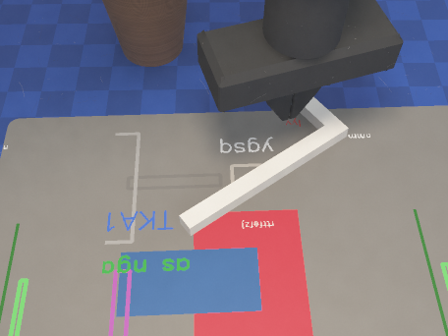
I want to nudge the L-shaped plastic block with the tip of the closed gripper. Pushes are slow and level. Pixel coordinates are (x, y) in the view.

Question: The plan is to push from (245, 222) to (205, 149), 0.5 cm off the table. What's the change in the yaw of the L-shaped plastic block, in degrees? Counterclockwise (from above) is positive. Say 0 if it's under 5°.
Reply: -36
